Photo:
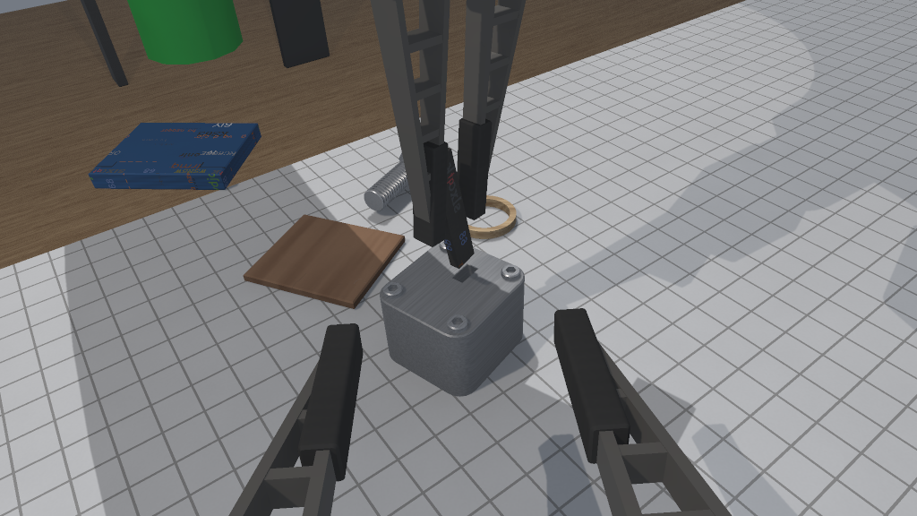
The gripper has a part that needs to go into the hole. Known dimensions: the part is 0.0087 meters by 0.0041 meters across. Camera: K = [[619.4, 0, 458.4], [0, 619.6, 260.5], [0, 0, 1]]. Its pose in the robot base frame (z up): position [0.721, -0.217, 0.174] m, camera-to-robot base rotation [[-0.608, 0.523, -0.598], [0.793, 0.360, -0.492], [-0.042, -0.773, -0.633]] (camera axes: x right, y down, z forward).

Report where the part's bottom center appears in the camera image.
[462, 259]

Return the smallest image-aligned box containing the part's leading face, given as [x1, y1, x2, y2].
[450, 249, 474, 269]

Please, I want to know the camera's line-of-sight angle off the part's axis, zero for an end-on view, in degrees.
46°

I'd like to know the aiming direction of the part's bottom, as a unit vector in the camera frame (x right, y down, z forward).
[0.17, 0.70, 0.69]

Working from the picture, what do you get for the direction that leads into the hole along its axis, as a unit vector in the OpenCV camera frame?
[0.04, 0.77, 0.63]

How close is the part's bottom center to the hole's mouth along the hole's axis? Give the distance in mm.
6.1 mm

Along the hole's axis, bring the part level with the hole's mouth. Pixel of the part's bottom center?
[463, 272]

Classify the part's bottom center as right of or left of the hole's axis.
left

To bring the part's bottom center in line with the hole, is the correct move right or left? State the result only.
right

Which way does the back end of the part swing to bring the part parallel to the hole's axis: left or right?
right

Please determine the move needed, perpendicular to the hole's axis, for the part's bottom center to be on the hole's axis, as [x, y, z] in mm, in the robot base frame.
[-0.1, 0.8, 0.0]

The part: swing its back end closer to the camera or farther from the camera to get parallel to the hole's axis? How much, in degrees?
farther, 5°

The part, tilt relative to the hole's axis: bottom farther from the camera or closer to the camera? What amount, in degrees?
farther, 5°
